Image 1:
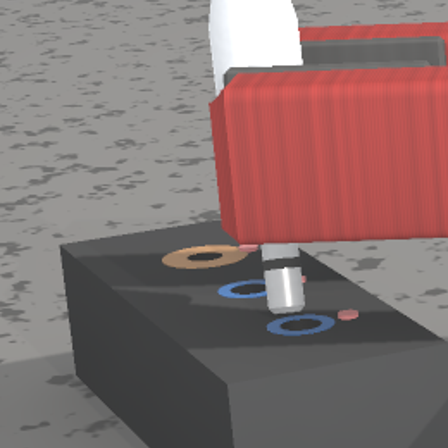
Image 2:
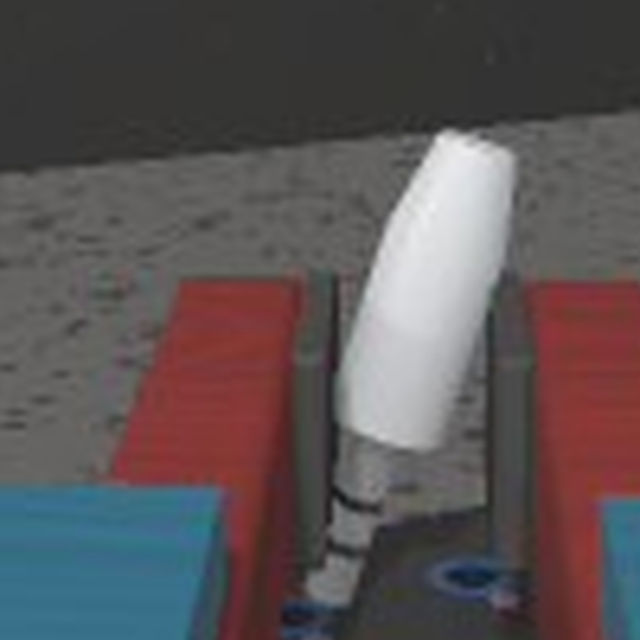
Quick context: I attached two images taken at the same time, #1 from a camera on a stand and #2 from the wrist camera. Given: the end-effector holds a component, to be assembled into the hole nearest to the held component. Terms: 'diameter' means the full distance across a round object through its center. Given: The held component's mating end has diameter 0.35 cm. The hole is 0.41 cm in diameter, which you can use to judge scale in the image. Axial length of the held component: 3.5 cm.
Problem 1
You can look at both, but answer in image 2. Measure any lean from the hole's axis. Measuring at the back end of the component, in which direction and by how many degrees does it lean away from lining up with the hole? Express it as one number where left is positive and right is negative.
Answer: -18°
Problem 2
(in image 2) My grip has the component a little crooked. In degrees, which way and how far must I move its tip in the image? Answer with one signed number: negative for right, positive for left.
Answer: -18°
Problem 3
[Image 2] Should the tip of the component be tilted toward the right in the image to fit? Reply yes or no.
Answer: yes
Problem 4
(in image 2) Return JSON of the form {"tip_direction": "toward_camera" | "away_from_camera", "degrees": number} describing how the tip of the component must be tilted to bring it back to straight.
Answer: {"tip_direction": "away_from_camera", "degrees": 4}
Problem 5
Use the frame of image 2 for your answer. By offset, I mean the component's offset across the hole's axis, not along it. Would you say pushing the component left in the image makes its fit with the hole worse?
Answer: No
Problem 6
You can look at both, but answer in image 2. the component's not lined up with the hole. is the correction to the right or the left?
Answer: to the left
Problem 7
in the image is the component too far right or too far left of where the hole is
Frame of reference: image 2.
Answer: too far right
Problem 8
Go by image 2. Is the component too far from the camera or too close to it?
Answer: Too far from the camera, by 1.5 mm.
